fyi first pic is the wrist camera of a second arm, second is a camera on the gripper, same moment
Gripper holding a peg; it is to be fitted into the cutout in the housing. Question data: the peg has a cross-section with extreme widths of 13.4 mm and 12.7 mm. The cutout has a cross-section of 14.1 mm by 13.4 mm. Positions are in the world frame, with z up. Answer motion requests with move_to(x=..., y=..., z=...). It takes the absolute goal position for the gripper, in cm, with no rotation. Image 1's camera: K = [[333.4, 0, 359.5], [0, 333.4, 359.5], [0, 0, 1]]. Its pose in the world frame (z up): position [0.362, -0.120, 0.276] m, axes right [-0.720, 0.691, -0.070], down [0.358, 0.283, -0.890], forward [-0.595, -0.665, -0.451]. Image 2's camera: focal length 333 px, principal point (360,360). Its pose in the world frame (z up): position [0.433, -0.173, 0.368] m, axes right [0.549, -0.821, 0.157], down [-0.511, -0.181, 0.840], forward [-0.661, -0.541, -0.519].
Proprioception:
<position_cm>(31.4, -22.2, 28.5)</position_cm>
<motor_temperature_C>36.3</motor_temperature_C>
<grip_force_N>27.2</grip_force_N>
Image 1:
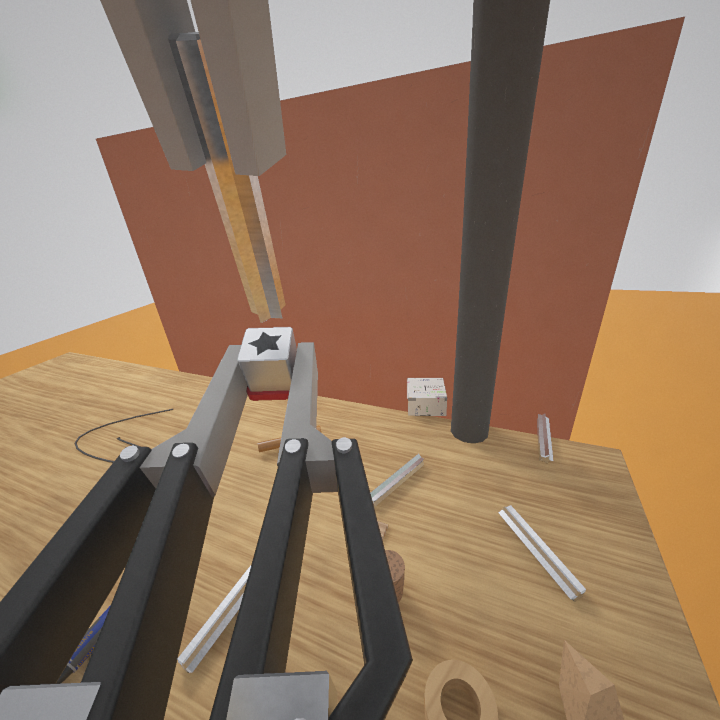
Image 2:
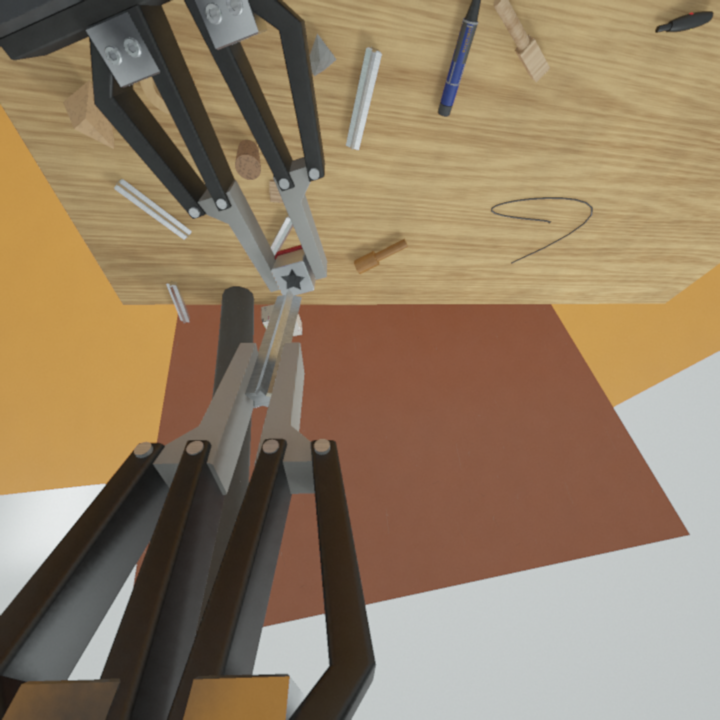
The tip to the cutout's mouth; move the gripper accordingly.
move_to(x=31.8, y=-22.3, z=27.4)

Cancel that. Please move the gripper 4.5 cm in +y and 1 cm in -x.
move_to(x=30.4, y=-17.7, z=28.5)
